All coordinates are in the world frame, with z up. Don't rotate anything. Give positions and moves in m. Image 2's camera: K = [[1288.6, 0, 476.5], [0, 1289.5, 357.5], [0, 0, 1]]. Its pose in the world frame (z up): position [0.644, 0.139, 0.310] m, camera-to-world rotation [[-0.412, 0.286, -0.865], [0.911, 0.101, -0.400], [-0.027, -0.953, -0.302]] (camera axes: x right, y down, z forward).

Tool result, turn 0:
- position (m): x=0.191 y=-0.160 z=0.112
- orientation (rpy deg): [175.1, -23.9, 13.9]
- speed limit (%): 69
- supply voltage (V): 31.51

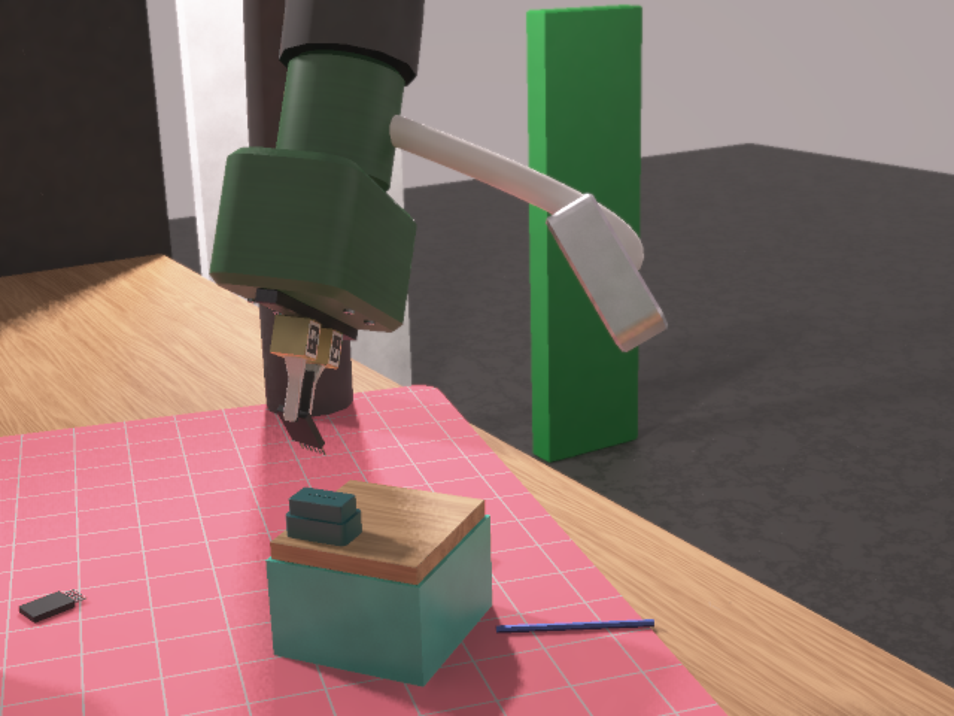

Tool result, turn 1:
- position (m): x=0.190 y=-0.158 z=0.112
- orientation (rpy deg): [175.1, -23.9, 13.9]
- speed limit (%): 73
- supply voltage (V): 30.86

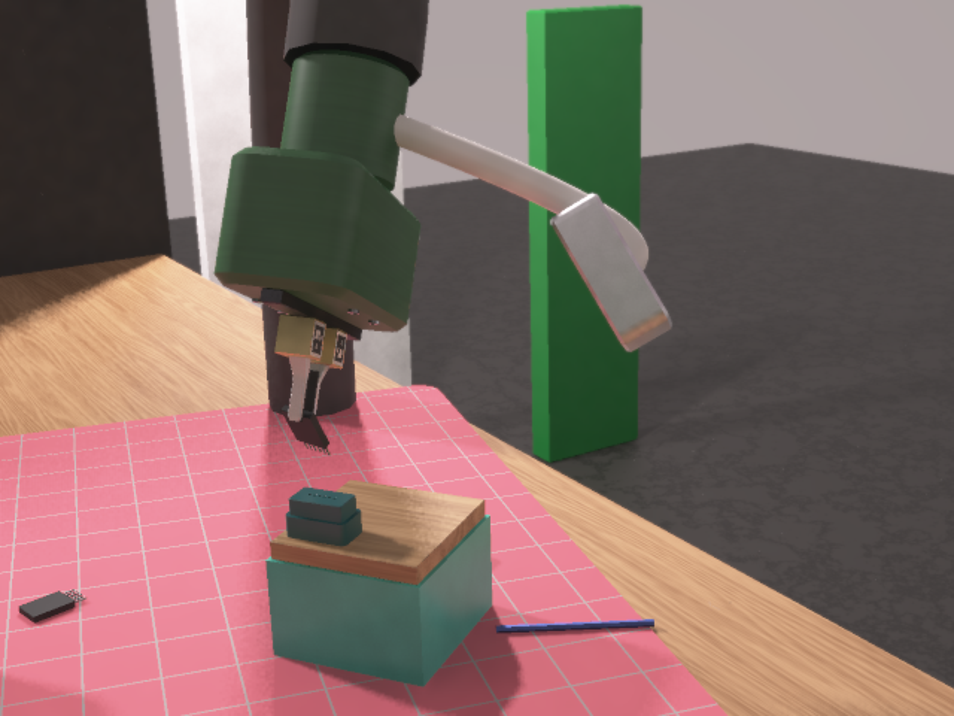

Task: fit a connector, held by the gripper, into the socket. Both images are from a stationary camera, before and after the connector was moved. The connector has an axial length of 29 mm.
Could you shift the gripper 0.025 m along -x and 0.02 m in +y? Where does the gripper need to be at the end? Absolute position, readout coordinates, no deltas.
x=0.165 y=-0.138 z=0.112

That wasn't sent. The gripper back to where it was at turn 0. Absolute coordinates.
x=0.191 y=-0.160 z=0.112
